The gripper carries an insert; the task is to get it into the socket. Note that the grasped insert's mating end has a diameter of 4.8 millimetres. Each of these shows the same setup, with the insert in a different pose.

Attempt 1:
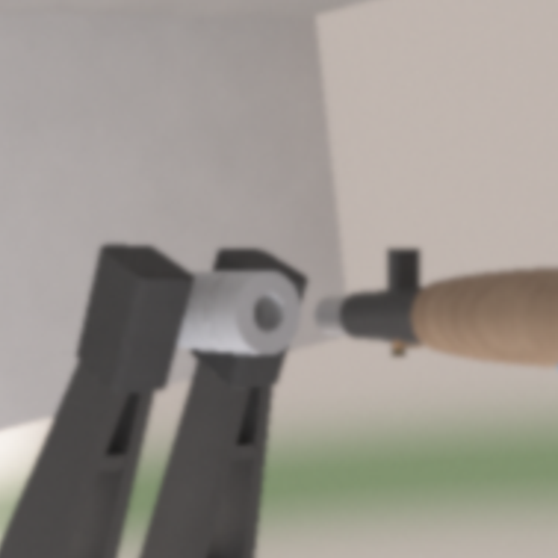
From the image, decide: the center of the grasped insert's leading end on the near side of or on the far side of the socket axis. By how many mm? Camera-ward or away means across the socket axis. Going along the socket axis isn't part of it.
0 mm
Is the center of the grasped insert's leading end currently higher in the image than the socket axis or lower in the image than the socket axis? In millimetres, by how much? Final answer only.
0 mm
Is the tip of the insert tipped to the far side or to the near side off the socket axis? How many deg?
Far side, 4 degrees
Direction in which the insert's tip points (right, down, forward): [-0.46, 0.00, 0.89]

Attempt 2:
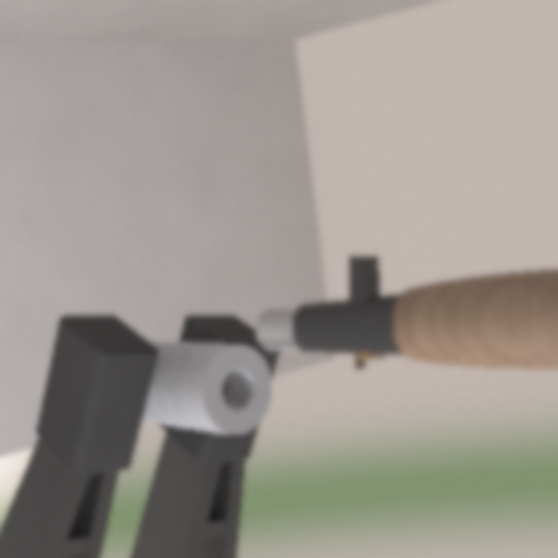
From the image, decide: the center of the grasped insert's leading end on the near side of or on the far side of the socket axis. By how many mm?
Near side, 3 mm
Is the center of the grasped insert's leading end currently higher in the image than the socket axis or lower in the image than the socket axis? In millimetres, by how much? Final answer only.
Higher, 8 mm
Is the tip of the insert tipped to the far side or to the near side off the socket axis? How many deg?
Near side, 13 degrees
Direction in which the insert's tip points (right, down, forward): [-0.71, 0.04, 0.70]

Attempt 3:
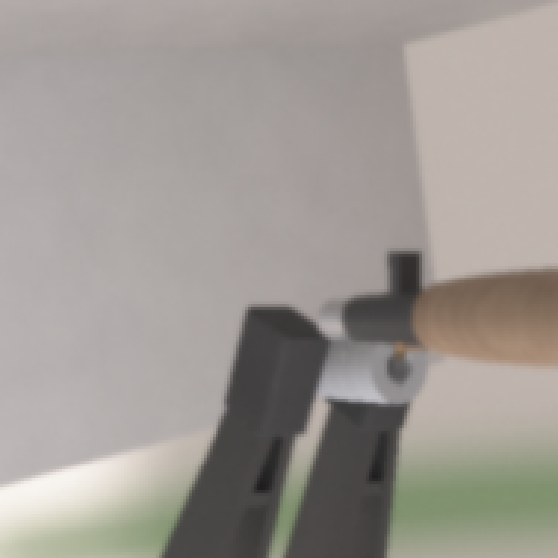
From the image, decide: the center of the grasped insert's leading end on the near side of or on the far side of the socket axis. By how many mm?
Near side, 29 mm
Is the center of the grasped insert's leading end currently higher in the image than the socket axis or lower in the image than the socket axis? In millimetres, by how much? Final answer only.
Higher, 6 mm
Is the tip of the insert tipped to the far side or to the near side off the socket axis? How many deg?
0 degrees
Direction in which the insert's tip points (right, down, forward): [-0.45, 0.01, 0.89]

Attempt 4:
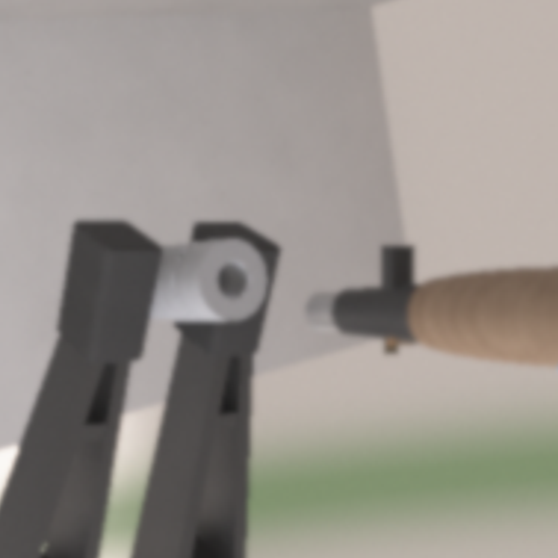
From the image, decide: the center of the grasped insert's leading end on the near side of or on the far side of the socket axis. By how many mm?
Far side, 1 mm
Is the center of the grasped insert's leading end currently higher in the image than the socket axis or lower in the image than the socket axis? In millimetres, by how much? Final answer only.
Lower, 4 mm
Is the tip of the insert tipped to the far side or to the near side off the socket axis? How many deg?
Near side, 3 degrees
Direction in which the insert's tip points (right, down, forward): [-0.50, -0.01, 0.87]
